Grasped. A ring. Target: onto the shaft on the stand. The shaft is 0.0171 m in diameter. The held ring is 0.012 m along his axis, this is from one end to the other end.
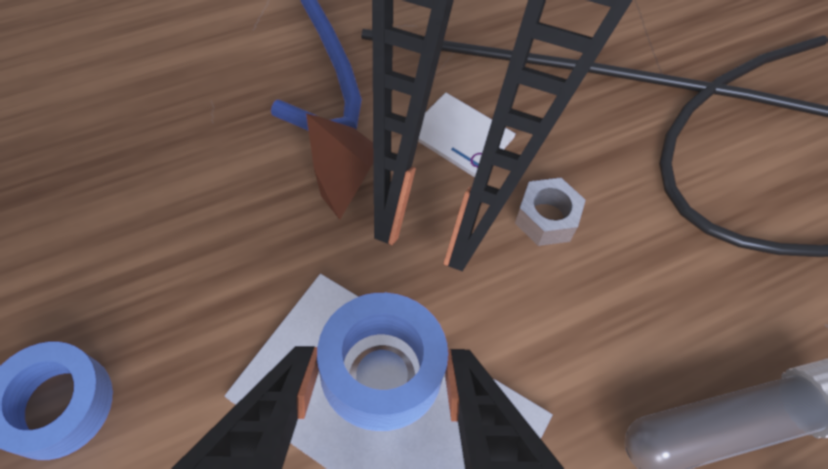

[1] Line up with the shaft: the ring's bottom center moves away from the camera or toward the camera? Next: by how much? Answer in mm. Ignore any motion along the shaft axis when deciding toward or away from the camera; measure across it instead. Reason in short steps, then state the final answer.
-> Bottom at [381, 369], shaft at [381, 374]
Gap along the axis ≈ 6.8 mm
Pushed straight on, it lands at [381, 377]
Its miss has a component of 2.8 px toward the camera
Scale that way ≈ 3.9 px/mm
Offset = 2.8 / 3.9 = 0.7 mm
Answer: Away, 0.7 mm

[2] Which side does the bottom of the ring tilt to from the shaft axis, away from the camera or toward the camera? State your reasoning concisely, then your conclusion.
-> If it were straight, the ring would be seen about 17° from end-on
It's seen about 22° from end-on
Its top leans 22 - 17 = 5° away from the camera, so its bottom points toward the camera
Answer: Toward

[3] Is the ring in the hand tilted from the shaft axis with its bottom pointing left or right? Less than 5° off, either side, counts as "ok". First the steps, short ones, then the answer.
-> Bottom at [381, 369]
10 mm back along its center line: [382, 352]
If it were straight, that would be at [380, 357]
The difference has a component of 2.5 px right
At about 4.38 px/mm, that's 2.5 / 4.38 = 0.6 mm
Its top leans asin(0.6 / 10) = 3° that way, so its bottom points left
Answer: ok

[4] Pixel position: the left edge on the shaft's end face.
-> [356, 376]

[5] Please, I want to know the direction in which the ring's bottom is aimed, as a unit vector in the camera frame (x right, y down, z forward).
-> [-0.07, 0.57, 0.82]
